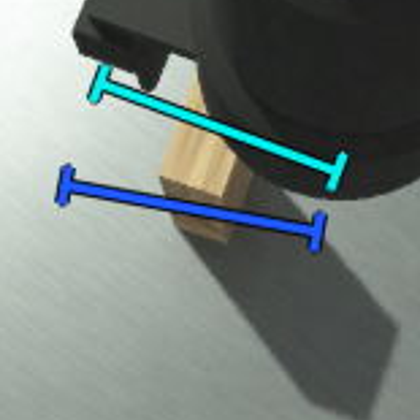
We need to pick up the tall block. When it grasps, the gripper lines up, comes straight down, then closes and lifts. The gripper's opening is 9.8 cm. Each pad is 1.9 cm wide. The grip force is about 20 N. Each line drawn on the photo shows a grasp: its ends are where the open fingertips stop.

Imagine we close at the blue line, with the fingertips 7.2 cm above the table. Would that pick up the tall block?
Yes.
